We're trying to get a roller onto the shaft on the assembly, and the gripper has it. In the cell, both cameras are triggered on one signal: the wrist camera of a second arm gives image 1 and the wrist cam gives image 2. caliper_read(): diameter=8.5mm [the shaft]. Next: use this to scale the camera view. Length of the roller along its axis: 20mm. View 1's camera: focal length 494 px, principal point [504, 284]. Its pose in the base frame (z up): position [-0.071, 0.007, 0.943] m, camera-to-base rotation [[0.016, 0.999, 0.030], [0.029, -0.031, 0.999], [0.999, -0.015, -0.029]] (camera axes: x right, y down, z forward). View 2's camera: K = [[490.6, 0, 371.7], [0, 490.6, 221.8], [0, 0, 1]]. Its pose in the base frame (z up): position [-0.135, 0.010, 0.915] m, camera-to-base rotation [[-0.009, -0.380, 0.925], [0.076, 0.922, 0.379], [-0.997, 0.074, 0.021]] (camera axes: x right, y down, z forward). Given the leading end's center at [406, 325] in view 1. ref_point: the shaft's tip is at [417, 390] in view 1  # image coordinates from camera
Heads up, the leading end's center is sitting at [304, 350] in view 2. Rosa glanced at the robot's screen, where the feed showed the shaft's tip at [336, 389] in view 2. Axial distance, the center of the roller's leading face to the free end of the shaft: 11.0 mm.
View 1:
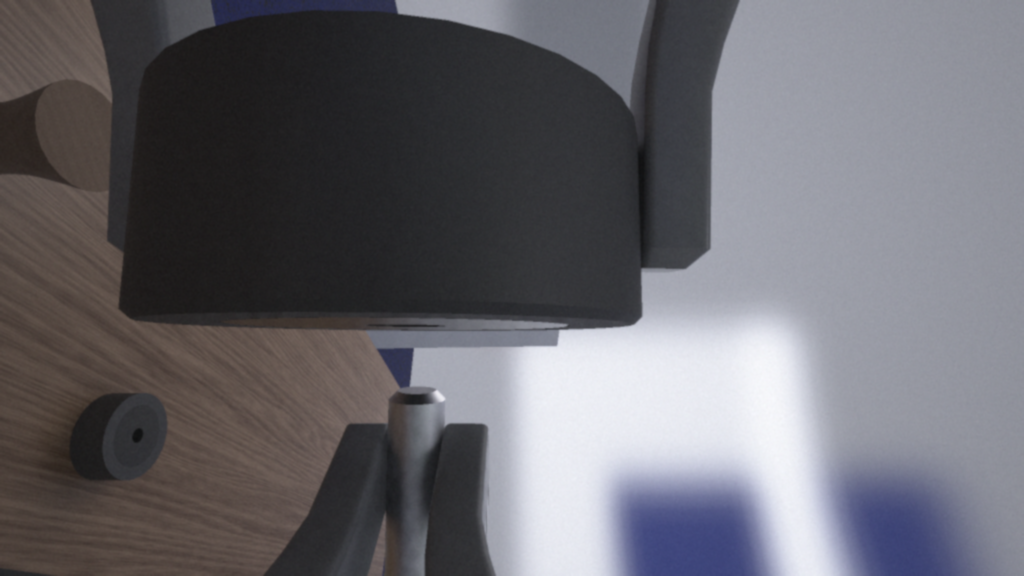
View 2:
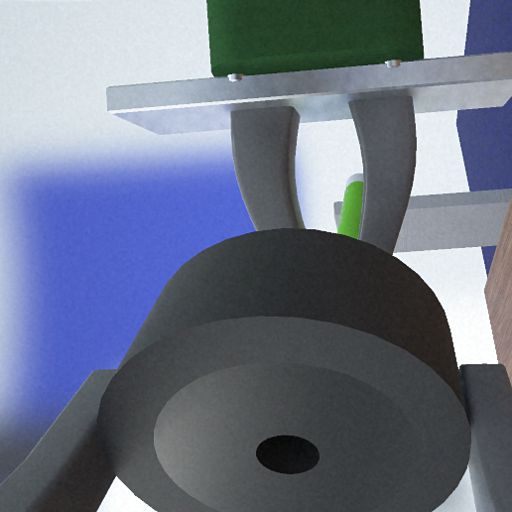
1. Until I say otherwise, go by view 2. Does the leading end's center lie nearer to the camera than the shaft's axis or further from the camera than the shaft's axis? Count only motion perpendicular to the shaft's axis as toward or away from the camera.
nearer

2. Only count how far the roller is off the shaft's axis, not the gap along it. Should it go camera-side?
No.

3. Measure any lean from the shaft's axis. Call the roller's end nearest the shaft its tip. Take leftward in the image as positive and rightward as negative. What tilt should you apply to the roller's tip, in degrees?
-2°

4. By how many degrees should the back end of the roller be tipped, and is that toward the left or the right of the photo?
2°, toward the left.

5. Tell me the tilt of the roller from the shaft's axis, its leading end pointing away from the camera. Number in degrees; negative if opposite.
-5

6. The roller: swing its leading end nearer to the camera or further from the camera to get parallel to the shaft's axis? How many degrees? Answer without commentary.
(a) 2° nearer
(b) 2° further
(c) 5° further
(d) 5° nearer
c
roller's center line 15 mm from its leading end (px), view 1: [409, 195]
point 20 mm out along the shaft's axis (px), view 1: [420, 258]
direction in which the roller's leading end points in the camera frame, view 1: [0.00, 0.99, -0.12]
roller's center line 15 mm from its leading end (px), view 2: [292, 425]
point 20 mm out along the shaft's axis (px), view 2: [326, 474]
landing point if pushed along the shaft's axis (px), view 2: [312, 312]
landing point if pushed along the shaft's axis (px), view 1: [403, 424]

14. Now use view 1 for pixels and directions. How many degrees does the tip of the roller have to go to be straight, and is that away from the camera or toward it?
6°, away from the camera

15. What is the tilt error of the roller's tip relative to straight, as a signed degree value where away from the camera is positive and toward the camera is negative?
-6°

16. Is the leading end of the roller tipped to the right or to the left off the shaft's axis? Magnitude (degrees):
0°
